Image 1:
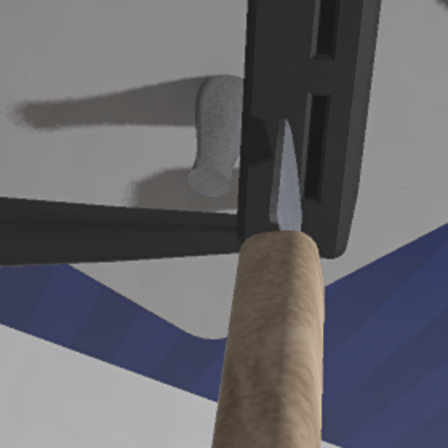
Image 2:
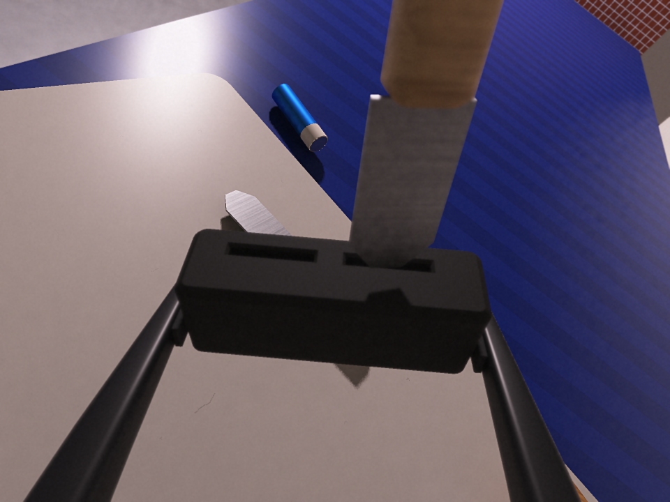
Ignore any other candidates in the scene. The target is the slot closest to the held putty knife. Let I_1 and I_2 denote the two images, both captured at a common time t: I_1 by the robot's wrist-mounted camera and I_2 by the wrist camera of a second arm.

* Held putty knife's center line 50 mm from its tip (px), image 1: (280, 291)
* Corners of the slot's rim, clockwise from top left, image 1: (311, 96), (326, 97), (316, 201), (302, 199)
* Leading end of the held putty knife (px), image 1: (292, 148)
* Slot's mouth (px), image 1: (314, 150)
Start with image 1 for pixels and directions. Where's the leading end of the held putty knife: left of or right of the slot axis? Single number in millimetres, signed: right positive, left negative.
-4.1
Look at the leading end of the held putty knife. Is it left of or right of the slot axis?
Left
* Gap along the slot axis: 2.9 mm
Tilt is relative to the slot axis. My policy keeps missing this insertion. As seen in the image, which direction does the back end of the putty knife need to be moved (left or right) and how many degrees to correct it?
Left, 7 degrees
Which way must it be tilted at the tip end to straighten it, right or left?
right
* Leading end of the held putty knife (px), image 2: (386, 266)
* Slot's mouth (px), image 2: (388, 262)
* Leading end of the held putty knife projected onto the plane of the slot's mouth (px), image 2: (384, 274)
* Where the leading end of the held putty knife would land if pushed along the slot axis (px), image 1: (294, 142)
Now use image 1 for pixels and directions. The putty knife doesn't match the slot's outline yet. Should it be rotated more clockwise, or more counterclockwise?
It should be rotated more clockwise.
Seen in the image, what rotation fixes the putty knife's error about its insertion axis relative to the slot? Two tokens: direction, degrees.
clockwise 12
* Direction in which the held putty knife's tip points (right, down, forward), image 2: [-0.09, 0.75, 0.66]
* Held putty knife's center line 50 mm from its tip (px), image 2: (433, 61)
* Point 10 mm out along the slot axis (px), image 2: (394, 235)
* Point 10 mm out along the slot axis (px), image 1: (307, 172)
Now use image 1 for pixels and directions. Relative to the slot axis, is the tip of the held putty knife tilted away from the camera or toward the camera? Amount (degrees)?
0°
